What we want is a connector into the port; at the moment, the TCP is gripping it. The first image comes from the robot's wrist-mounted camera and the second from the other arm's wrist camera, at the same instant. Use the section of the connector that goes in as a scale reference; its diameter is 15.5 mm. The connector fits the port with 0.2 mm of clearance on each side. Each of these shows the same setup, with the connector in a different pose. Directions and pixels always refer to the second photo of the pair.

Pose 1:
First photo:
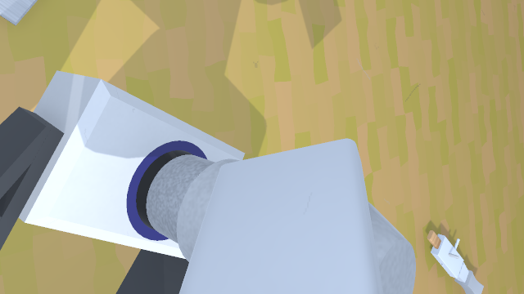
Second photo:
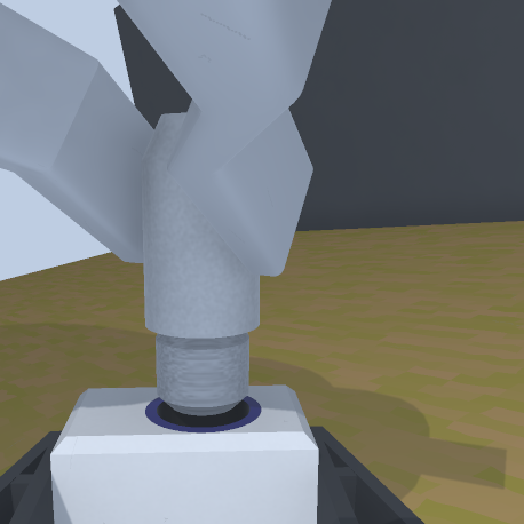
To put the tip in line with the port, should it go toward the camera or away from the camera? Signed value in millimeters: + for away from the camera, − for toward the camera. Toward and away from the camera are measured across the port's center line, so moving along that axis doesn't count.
0

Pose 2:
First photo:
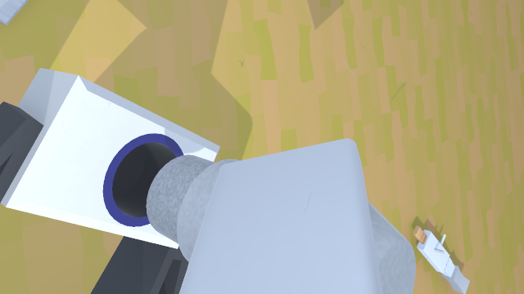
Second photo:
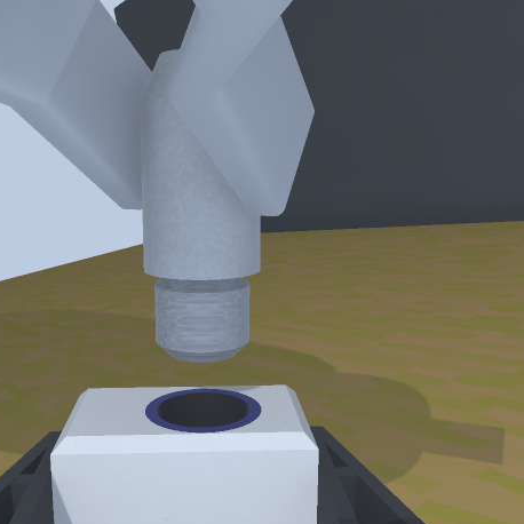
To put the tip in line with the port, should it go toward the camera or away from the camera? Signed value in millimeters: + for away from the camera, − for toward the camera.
0

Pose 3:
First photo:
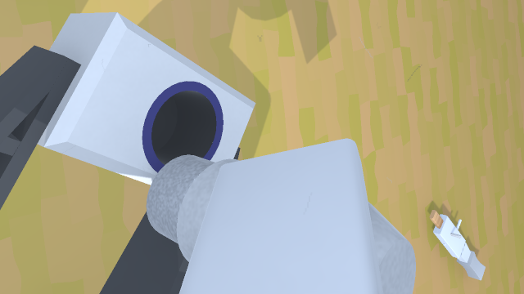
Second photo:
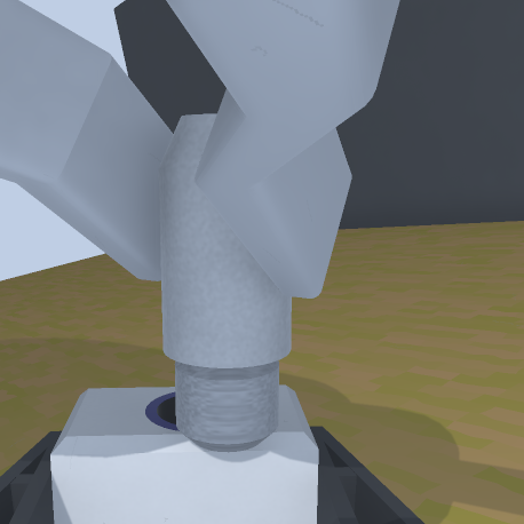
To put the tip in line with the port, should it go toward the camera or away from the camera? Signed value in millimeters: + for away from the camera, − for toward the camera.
12

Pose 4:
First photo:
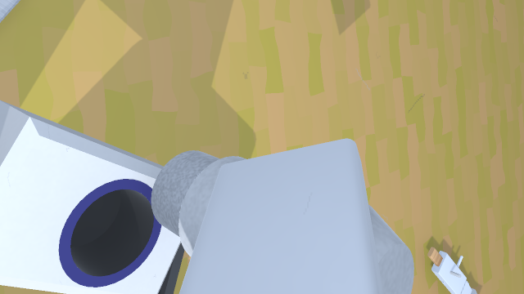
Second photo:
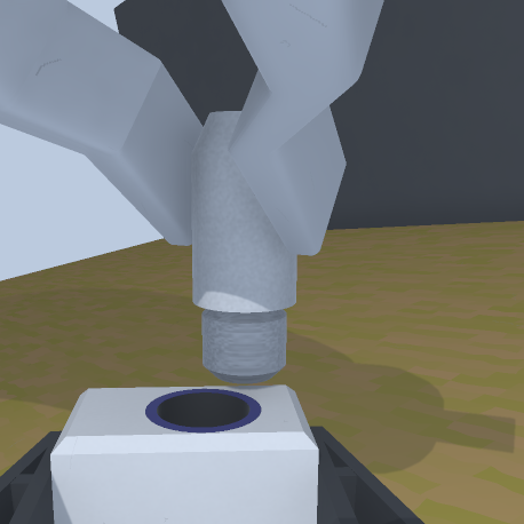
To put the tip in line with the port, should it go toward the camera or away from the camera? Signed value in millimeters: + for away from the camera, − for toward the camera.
-12

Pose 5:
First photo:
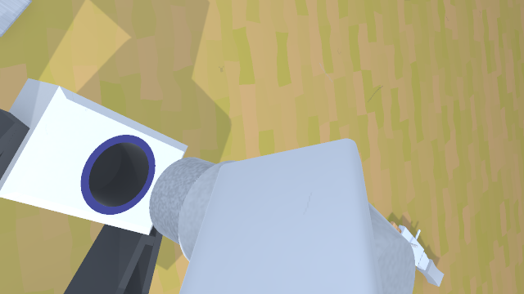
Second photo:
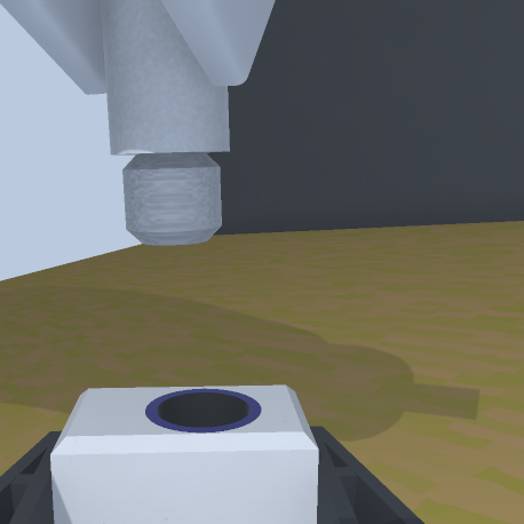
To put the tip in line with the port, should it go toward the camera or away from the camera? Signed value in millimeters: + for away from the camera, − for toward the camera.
-2

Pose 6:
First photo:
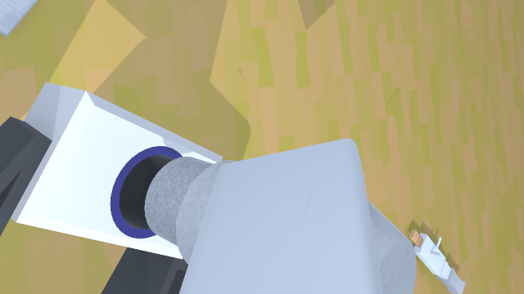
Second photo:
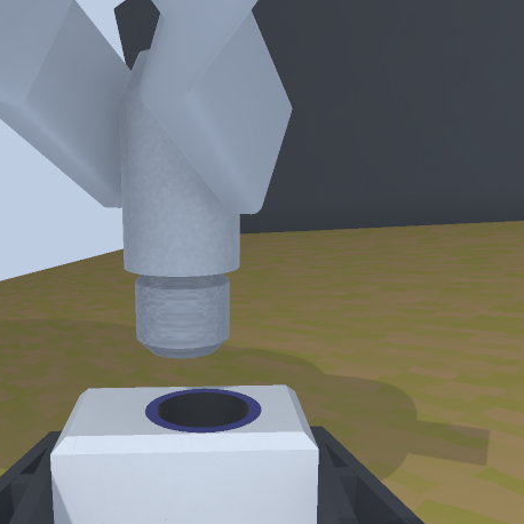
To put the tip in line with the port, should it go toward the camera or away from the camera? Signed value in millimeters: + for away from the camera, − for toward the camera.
-1
